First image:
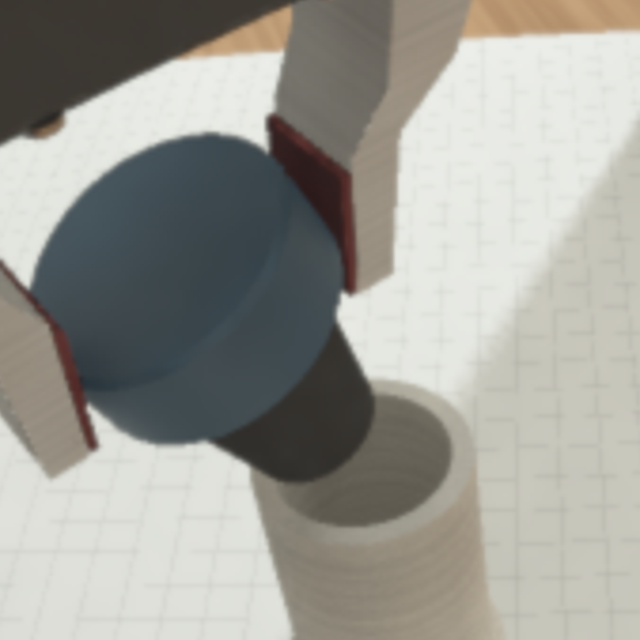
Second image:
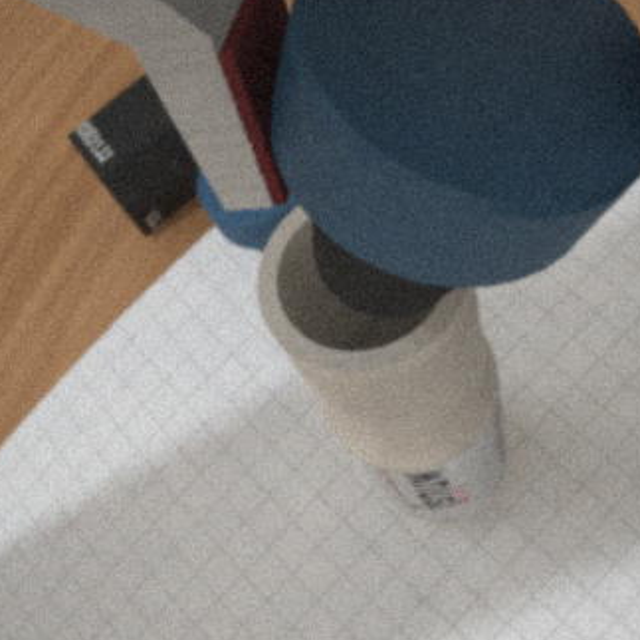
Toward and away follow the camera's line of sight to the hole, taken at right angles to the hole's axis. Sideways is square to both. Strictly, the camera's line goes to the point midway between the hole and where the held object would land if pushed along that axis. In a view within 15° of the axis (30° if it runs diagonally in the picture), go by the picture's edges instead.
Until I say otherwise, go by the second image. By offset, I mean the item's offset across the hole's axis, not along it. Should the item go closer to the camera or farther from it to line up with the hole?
Farther
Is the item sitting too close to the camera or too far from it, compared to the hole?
Too close
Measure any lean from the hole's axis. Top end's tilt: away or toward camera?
toward
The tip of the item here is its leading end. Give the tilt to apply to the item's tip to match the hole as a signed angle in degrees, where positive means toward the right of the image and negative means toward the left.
+20°
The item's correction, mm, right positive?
-4 mm
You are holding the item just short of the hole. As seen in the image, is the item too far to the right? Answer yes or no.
Yes
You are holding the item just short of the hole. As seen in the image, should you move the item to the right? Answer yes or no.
No
